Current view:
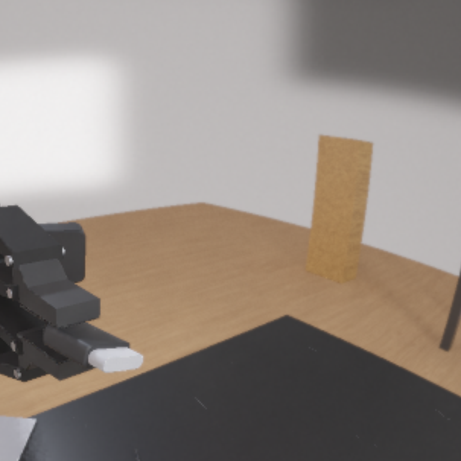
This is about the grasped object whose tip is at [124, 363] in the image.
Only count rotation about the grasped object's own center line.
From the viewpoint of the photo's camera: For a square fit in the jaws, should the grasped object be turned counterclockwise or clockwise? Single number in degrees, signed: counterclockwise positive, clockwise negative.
15

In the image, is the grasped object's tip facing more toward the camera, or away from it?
Toward
